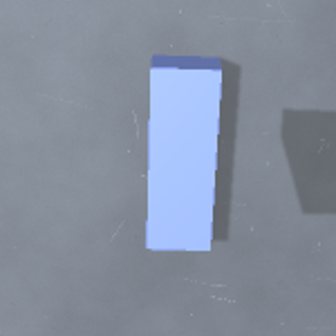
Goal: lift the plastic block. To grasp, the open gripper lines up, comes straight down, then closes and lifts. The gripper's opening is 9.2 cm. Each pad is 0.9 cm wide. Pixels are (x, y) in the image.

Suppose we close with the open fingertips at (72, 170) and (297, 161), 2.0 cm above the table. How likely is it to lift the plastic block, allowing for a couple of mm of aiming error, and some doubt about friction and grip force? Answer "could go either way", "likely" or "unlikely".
unlikely
